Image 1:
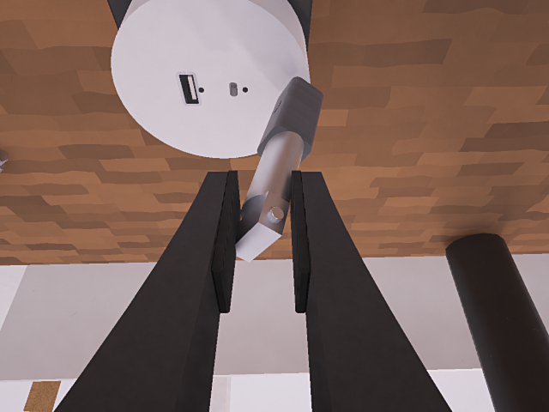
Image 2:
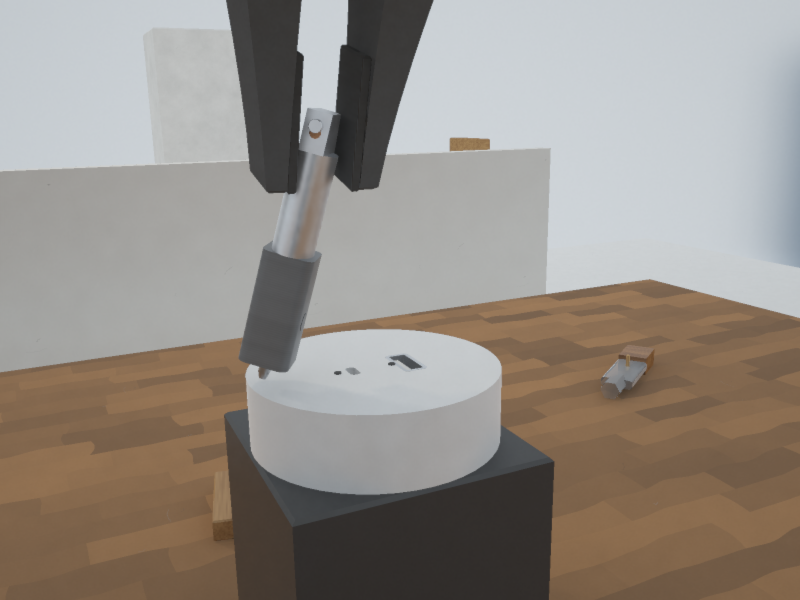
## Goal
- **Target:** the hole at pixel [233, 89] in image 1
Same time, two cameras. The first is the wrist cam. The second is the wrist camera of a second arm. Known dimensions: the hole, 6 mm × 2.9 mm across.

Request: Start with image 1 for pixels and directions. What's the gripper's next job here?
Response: Tilt the held workpiece's rear end 14° to the right and 8° further from the camera, pivoting on its tip. Roll it 30° anticlockwise, as seen from its rear end. Shift the held workpiece 24.6 mm to the left and 0.8 mm further from the camera. Then slide it straight in.
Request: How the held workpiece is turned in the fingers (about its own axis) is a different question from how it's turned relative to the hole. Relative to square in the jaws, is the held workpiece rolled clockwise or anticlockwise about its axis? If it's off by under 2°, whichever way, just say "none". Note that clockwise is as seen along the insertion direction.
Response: Clockwise
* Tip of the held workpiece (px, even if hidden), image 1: (302, 92)
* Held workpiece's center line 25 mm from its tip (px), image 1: (289, 133)
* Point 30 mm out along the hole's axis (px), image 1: (228, 151)
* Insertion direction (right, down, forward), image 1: [-0.02, -0.83, 0.56]
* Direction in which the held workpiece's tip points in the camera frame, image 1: [0.22, -0.72, 0.66]
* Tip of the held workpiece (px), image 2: (263, 376)
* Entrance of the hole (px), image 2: (352, 371)
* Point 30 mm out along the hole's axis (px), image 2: (349, 261)
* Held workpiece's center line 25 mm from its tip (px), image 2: (285, 284)
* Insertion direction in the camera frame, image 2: [0.01, 0.97, 0.25]
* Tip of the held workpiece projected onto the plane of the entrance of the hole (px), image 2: (264, 387)
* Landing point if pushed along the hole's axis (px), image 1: (301, 86)
